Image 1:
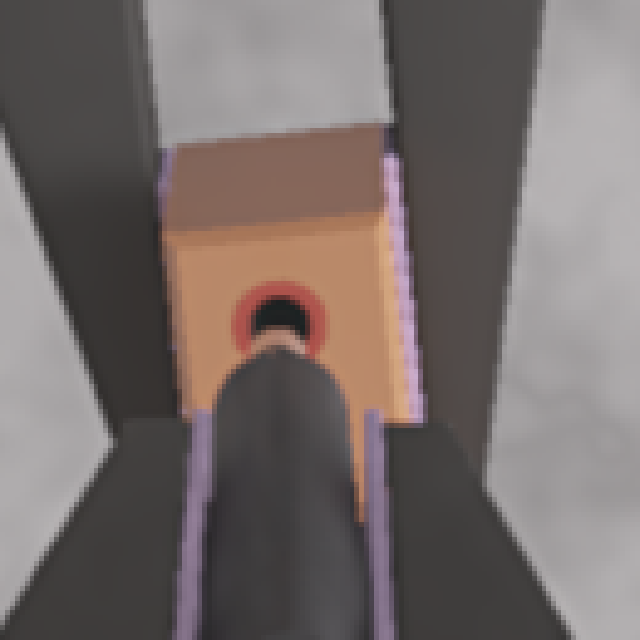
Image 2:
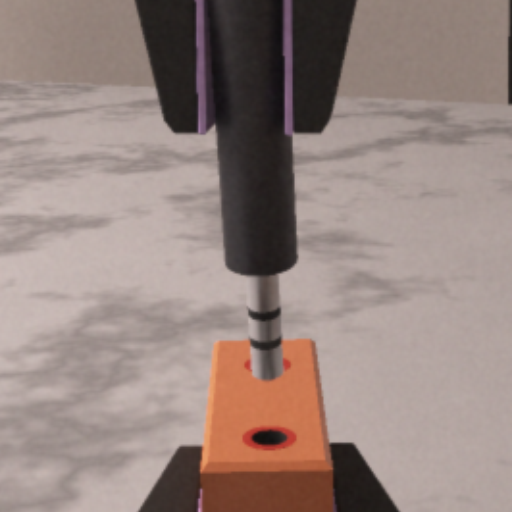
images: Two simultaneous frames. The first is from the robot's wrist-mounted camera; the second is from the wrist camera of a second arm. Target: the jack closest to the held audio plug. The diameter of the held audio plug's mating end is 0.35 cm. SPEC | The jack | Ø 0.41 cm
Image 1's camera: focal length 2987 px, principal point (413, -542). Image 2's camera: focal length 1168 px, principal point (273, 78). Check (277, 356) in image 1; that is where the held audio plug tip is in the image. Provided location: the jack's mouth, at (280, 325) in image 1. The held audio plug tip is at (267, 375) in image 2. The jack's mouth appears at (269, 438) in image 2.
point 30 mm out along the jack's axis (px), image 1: (275, 556)
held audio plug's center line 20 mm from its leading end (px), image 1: (281, 452)
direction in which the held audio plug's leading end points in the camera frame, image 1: [-0.06, 0.04, 1.00]
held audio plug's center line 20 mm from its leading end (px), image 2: (258, 208)
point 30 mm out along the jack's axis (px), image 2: (265, 176)
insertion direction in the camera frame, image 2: [0.01, 0.99, 0.13]
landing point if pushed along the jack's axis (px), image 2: (269, 443)
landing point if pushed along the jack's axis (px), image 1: (278, 303)
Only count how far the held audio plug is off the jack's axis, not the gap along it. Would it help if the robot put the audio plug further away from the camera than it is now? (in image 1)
Yes
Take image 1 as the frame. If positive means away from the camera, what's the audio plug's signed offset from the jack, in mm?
-1 mm
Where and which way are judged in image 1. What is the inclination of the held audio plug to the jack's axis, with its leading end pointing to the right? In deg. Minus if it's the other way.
-1
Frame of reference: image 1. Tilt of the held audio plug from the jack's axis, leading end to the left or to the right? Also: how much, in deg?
1° left
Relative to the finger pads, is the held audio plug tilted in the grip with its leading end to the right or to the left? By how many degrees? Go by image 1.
1° left
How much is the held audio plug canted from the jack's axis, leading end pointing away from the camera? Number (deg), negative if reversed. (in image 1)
9
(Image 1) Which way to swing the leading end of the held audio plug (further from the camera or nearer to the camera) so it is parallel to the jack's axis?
nearer
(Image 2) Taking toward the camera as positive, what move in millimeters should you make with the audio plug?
-1 mm
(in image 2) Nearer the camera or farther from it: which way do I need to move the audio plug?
Farther from it.
